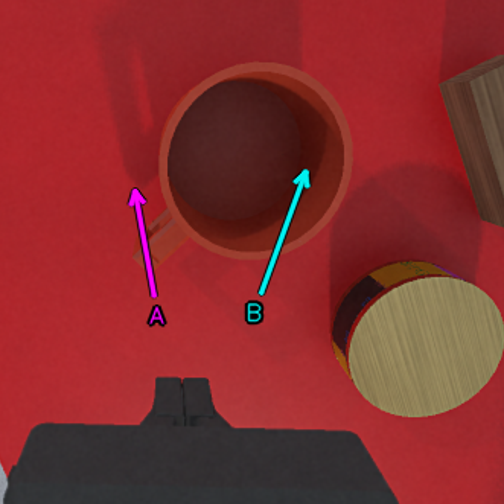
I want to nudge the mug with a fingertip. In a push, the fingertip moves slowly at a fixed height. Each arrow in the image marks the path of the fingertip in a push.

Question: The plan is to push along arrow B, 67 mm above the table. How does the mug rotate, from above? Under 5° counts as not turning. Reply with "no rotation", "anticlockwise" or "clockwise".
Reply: anticlockwise
